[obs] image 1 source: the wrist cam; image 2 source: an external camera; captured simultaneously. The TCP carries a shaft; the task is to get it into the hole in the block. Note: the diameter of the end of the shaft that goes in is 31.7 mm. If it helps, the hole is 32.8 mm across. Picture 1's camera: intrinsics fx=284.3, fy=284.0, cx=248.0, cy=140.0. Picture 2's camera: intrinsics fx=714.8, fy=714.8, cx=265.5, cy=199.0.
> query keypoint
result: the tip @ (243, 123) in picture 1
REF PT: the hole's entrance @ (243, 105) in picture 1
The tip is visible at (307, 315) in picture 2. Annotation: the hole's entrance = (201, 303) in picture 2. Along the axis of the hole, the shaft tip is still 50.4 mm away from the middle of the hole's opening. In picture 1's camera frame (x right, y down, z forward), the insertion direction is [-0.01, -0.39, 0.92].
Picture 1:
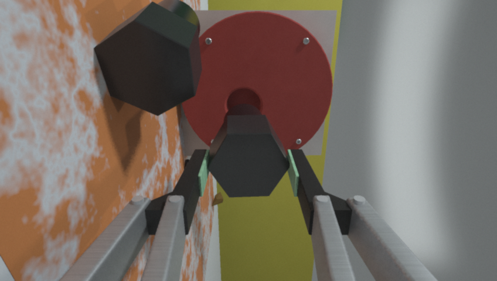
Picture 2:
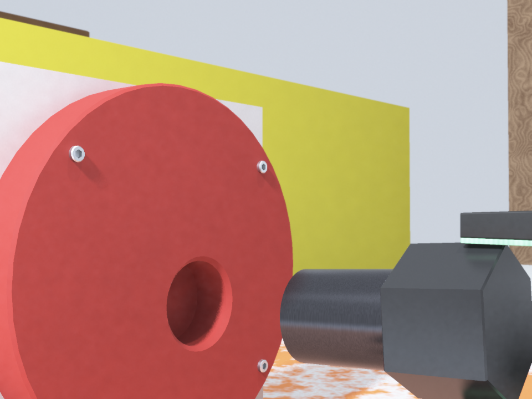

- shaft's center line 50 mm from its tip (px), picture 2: (446, 322)

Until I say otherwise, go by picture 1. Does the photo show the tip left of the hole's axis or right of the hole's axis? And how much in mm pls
0.0 mm

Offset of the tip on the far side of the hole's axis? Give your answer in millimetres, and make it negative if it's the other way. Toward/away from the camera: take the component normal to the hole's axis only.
-0.3
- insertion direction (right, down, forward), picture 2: [-0.78, 0.01, 0.63]

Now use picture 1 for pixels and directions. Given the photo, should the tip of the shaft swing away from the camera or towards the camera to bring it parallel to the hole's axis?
away
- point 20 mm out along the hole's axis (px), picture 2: (240, 307)
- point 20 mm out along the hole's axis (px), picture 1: (243, 112)
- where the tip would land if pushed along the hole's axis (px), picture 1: (243, 105)
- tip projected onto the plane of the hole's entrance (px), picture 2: (200, 303)
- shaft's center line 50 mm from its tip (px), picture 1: (247, 151)

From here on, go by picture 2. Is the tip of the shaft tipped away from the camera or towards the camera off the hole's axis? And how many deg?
towards, 1°
